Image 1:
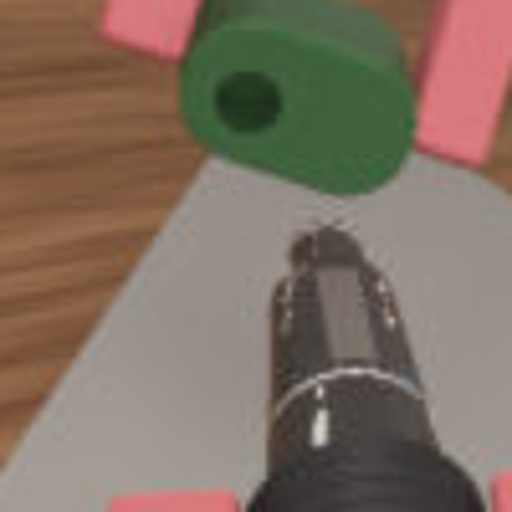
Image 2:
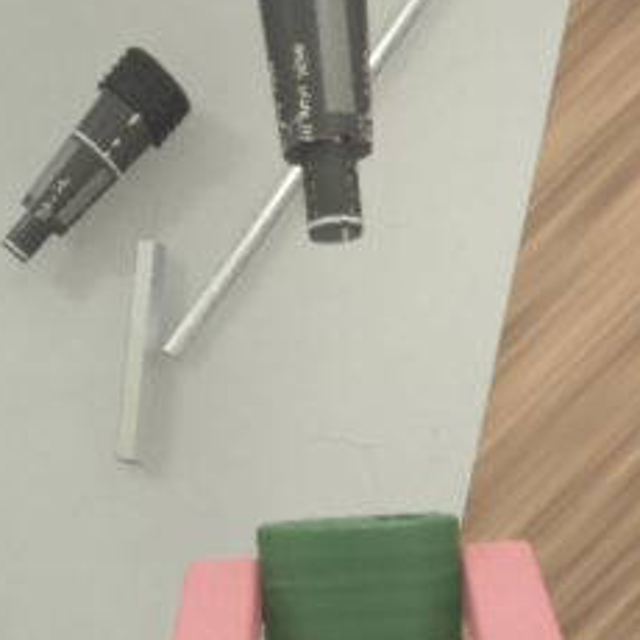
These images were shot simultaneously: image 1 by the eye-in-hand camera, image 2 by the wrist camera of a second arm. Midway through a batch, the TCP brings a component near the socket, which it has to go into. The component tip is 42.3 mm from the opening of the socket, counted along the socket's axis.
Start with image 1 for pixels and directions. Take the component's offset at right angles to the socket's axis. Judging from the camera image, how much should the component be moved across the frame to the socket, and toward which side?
8 mm toward the left
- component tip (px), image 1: (324, 251)
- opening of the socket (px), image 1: (248, 102)
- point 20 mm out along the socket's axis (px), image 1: (250, 168)
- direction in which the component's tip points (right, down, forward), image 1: [-0.09, -0.65, 0.76]
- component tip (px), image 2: (336, 236)
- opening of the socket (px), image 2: (400, 517)
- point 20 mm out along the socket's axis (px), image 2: (393, 388)
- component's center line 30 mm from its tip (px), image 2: (315, 23)
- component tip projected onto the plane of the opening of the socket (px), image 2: (353, 521)
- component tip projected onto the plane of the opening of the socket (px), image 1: (309, 100)
